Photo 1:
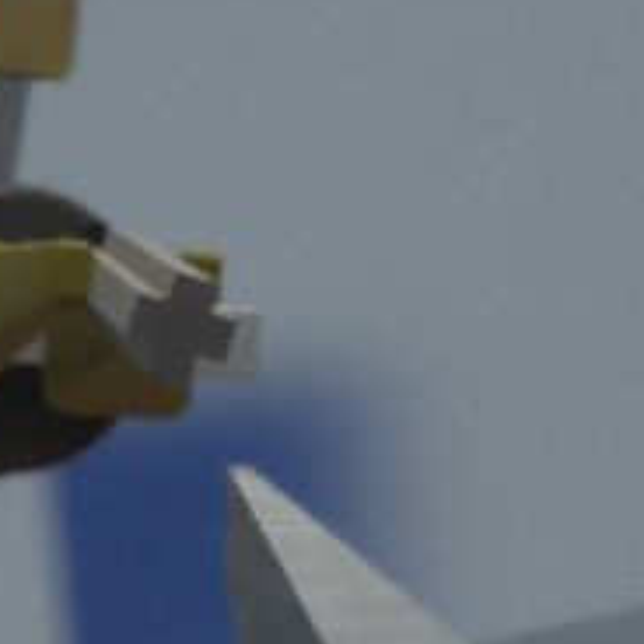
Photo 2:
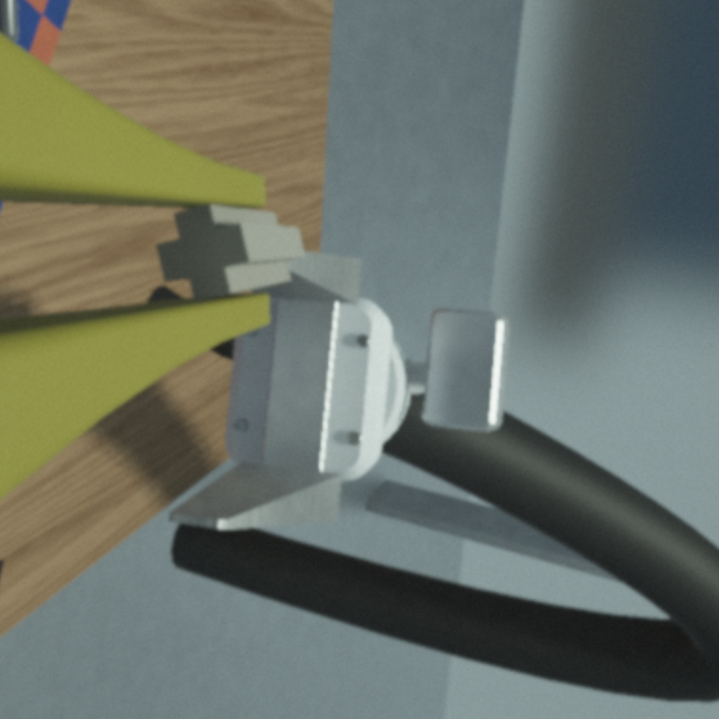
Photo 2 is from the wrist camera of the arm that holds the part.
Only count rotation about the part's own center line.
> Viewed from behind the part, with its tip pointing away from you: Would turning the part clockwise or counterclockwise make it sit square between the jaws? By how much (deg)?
11.3 degrees clockwise
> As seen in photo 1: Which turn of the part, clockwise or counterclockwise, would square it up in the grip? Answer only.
counterclockwise
